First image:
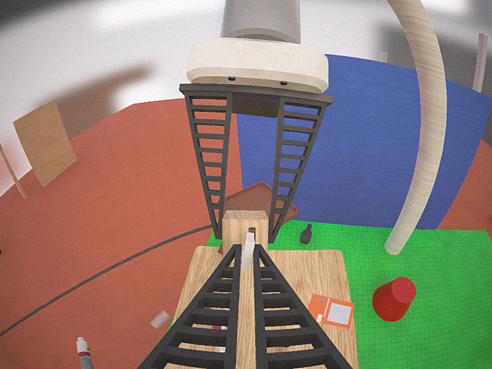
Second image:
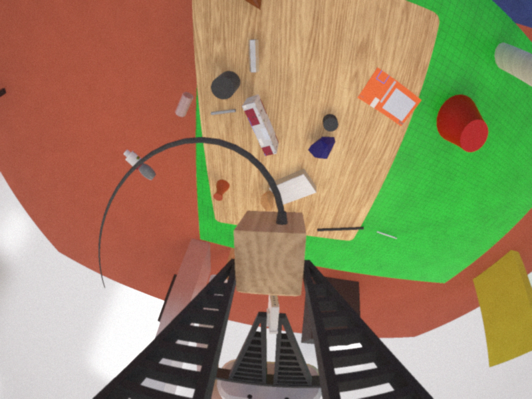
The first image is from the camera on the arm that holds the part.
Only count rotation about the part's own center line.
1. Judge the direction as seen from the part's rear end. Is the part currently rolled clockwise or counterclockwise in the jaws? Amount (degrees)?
clockwise, 10°
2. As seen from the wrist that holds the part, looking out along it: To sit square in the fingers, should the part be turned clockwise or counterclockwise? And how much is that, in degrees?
counterclockwise, 10°
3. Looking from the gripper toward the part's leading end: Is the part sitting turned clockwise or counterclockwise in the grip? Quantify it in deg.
clockwise, 10°
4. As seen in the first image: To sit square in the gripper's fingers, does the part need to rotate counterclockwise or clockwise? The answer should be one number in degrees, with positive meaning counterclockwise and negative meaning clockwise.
10
